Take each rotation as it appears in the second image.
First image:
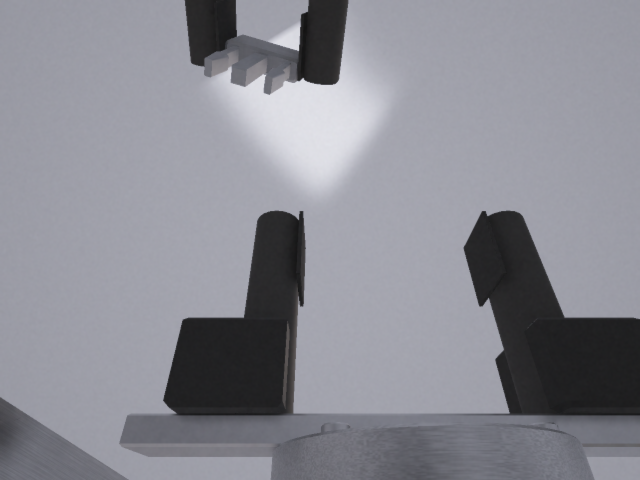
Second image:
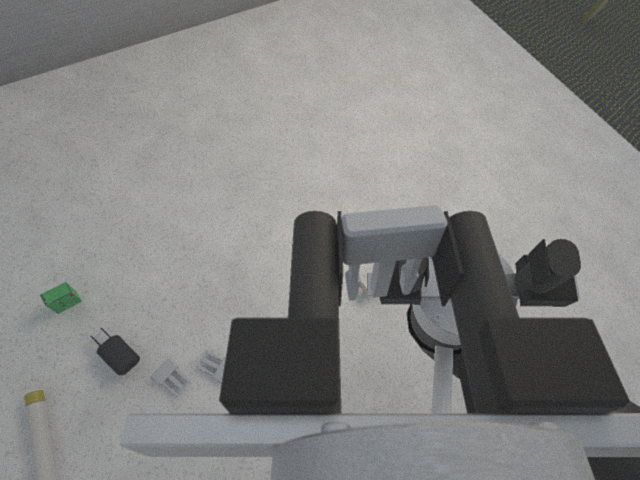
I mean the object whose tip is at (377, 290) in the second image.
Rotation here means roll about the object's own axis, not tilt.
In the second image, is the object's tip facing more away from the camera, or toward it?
away

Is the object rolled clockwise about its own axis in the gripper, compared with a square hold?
no
